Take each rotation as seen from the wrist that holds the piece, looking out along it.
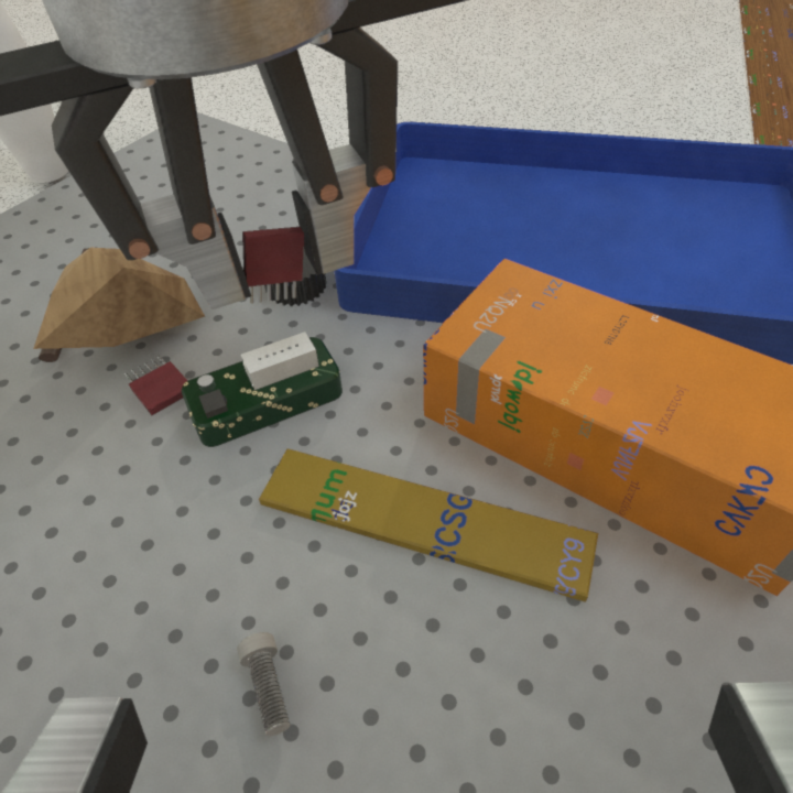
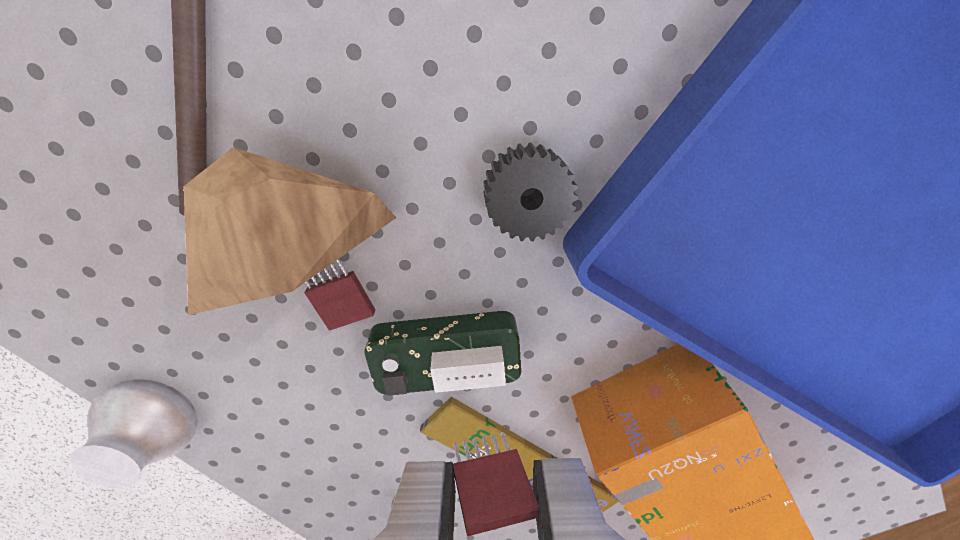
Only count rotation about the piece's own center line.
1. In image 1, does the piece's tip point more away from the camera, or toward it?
away

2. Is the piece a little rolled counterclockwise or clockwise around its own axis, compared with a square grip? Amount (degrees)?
counterclockwise, 0.1°
